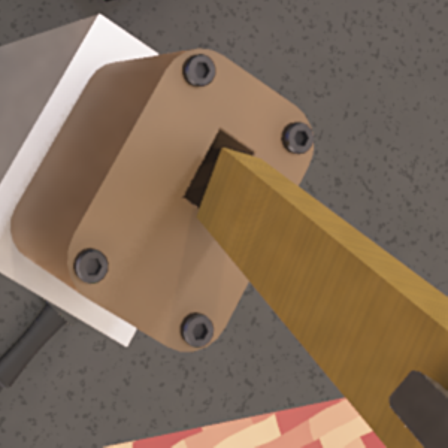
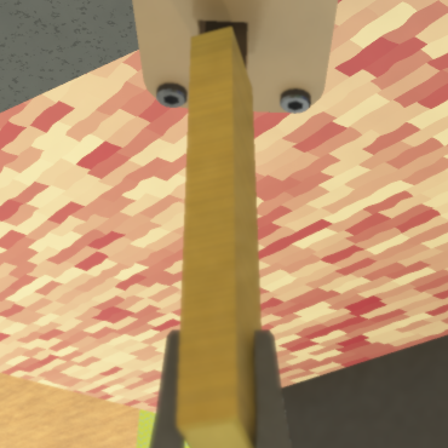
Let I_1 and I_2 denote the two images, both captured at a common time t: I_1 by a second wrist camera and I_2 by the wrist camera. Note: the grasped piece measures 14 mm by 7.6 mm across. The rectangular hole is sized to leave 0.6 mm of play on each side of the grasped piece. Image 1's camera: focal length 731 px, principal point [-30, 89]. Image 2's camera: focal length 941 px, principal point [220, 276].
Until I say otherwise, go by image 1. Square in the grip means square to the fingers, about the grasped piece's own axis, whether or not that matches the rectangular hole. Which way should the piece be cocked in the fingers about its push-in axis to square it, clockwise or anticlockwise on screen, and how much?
clockwise, 17°
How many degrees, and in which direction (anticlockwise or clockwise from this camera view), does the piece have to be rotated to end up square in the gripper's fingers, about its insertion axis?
17°, clockwise
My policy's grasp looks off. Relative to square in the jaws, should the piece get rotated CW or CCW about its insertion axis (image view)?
CW
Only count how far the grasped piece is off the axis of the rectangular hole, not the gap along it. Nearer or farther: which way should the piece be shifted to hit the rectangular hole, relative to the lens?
Farther
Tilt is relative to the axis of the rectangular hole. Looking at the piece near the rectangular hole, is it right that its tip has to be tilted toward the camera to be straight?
Yes
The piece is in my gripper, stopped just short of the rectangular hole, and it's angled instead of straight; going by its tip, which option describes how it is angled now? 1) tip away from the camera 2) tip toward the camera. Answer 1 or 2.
1
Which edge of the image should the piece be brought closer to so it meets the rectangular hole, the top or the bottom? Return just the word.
top
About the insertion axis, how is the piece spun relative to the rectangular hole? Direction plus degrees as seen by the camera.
CCW 17°
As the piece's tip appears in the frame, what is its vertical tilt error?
Tip tilted up
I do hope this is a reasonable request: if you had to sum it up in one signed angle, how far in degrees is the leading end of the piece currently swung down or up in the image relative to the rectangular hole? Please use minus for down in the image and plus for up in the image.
+15°
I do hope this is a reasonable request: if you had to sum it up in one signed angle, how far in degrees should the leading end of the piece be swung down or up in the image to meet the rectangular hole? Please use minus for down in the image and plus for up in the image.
-15°
